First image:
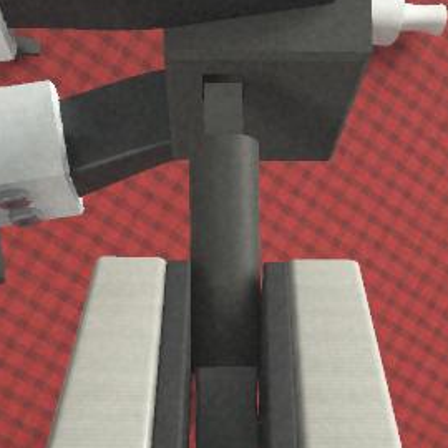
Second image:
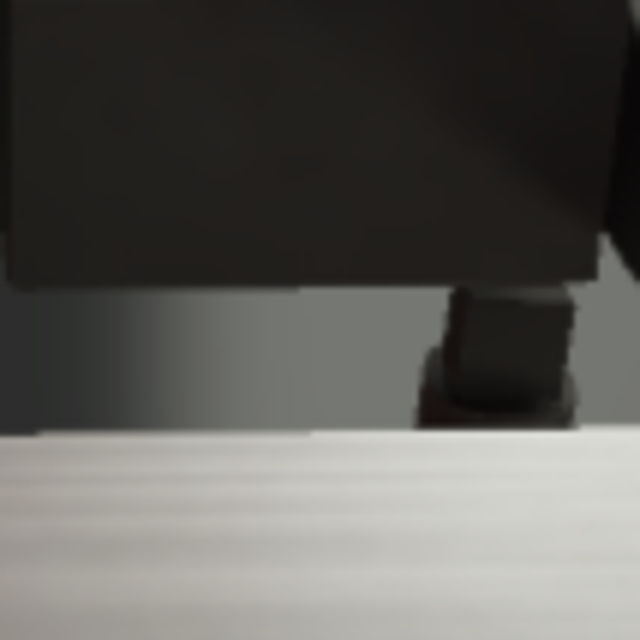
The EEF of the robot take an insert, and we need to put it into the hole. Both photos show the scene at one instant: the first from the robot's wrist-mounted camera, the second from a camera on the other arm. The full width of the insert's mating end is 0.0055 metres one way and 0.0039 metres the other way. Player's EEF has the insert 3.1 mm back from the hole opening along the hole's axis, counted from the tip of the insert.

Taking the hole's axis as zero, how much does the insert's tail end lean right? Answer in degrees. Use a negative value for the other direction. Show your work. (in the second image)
Tip at (515, 281)
10 mm back along its center line: (489, 440)
If it were straight, that would be at (497, 442)
The difference has a component of 7.8 px left
At about 19.32 px/mm, that's 7.8 / 19.32 = 0.4 mm
Its tail end leans asin(0.4 / 10) = 2° that way, so its tip points right
=> -2
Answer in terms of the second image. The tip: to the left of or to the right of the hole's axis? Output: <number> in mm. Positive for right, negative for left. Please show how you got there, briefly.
Tip at (515, 281), hole at (428, 228)
Gap along the axis ≈ 3.1 mm
Pushed straight in, it lands at (520, 229)
Its miss has a component of 92.1 px right
Scale that way ≈ 20.14 px/mm
Offset = 92.1 / 20.14 = 4.6 mm
=> 4.6
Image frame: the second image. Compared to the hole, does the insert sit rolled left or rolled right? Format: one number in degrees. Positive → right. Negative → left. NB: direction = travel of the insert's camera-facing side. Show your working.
Across its tip, its midline runs from (461, 279) to (568, 283)
Matched to the hole, that would run from (462, 280) to (567, 282)
So it's rolled about 1° left
=> -1
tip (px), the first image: (223, 93)
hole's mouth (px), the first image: (223, 87)
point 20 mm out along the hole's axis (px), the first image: (223, 261)
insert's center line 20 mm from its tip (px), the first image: (225, 279)
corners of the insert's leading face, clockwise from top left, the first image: (204, 82), (242, 82), (241, 104), (205, 104)
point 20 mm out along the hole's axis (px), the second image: (399, 546)
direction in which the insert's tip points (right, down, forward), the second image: [0.02, -0.90, -0.43]
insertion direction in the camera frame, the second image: [-0.01, -0.91, -0.41]
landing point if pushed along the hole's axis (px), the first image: (223, 66)
